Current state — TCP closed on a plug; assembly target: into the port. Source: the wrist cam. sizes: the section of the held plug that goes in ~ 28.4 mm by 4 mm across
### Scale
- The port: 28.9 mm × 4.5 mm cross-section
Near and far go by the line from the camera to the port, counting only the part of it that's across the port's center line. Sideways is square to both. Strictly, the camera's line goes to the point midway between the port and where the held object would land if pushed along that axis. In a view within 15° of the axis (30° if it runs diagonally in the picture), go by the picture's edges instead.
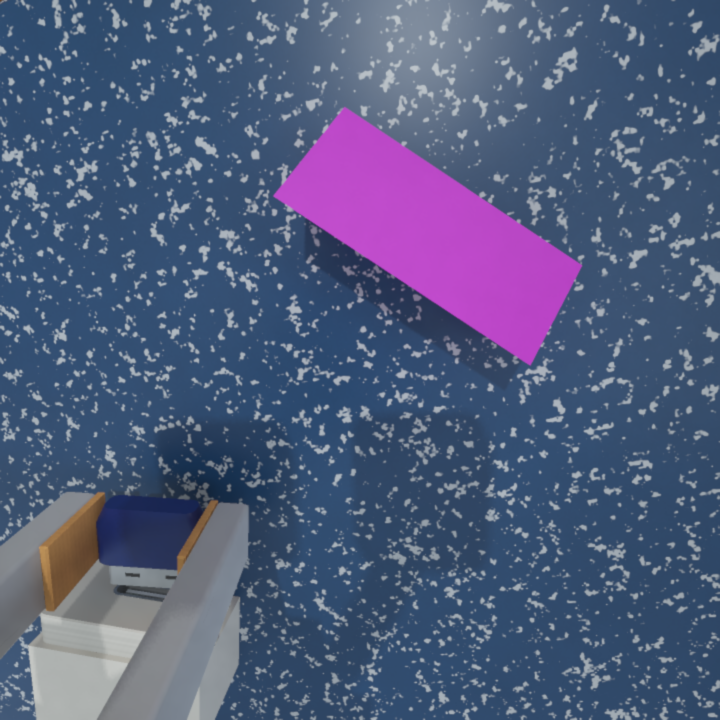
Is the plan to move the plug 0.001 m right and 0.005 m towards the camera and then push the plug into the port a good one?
No. That move goes the wrong way. Roll the plug 7 deg clockwise, as seen from its tail end. Move the plug 0.001 m right and 0.005 m away from the camera. Then push it straight in.
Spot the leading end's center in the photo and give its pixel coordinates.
[156, 583]
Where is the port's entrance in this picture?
[158, 593]
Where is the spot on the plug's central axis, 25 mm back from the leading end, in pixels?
[152, 514]
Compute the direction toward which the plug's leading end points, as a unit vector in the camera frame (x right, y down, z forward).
[-0.08, 0.96, 0.25]
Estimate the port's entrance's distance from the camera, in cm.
18.3 cm
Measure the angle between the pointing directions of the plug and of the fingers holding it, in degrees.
89 deg
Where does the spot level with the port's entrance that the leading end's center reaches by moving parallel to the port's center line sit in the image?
[156, 604]
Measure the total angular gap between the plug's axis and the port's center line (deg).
1 deg
